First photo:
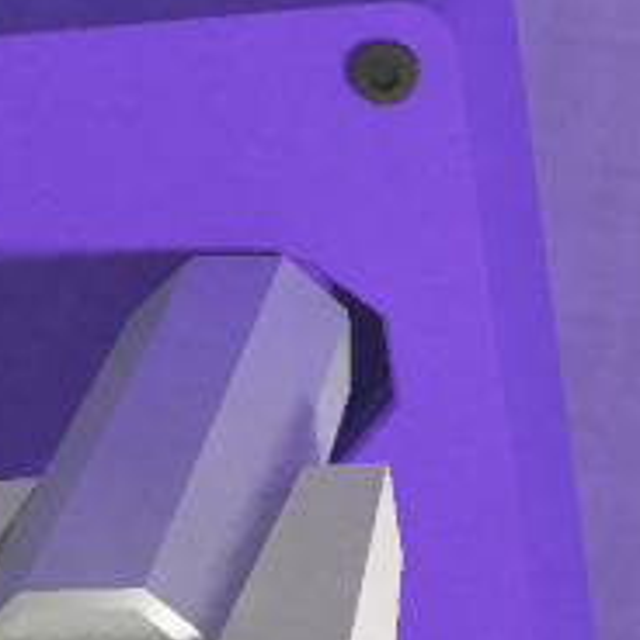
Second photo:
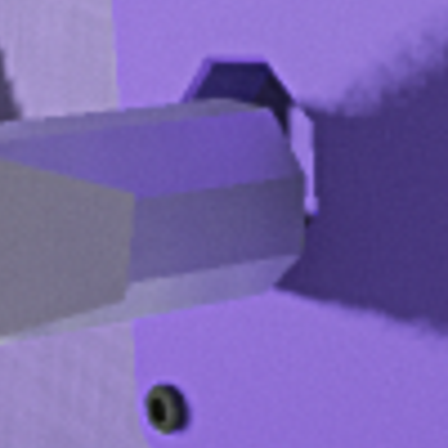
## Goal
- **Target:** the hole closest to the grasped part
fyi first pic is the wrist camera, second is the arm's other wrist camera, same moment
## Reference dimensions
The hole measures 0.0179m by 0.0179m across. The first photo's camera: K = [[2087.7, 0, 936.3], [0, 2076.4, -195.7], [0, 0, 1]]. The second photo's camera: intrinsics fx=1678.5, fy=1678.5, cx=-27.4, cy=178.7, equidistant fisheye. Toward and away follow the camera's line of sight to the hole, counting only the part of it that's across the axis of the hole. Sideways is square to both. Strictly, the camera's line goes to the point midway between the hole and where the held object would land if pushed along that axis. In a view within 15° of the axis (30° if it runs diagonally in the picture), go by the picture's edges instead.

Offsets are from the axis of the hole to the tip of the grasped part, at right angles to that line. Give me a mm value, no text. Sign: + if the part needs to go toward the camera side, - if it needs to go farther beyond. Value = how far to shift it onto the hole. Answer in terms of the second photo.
-1

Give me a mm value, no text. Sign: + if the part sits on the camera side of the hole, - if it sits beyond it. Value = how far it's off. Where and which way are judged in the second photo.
1

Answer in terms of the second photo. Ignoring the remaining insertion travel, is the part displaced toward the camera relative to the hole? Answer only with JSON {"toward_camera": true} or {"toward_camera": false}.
{"toward_camera": true}

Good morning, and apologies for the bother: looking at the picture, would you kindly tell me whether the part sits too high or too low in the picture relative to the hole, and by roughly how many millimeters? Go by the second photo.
Too low, by 3 mm

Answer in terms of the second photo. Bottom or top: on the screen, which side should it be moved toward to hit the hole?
top

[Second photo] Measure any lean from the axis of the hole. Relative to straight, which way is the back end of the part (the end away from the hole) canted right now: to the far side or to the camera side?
Far side
